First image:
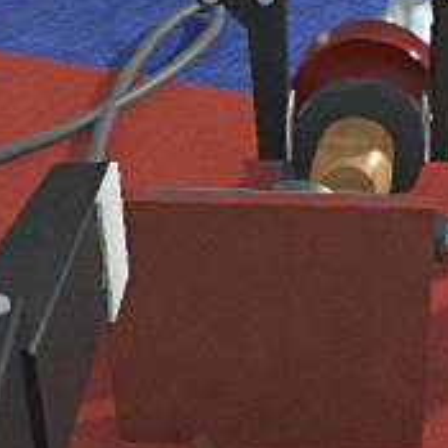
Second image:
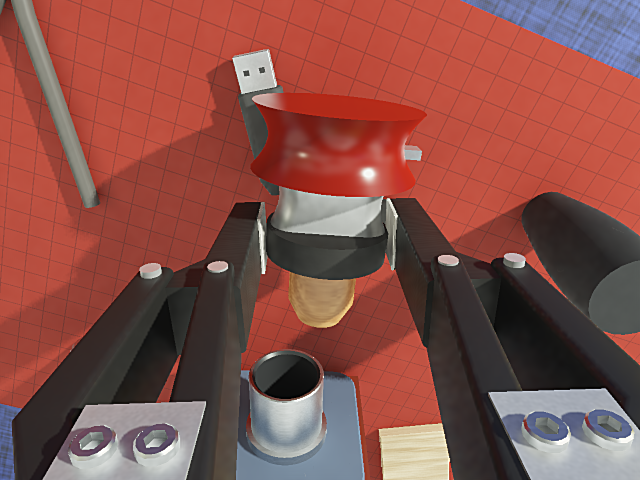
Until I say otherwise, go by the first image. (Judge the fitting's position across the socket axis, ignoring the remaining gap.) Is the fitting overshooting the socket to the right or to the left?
right

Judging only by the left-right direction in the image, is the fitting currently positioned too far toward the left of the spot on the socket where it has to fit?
No

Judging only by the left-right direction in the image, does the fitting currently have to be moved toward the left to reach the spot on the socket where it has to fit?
Yes

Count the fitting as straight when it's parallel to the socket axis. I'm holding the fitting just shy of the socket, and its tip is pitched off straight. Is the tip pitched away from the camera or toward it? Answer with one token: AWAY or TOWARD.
TOWARD

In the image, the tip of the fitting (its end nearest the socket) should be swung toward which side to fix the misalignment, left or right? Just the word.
right

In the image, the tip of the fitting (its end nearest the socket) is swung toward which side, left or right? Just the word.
left

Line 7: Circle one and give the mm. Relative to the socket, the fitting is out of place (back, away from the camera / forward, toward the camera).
Back, away from the camera, 2.2 mm

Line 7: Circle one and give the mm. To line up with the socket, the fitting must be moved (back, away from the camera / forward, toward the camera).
Forward, toward the camera, 2.2 mm

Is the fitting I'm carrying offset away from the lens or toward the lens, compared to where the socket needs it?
It's offset away from the lens.
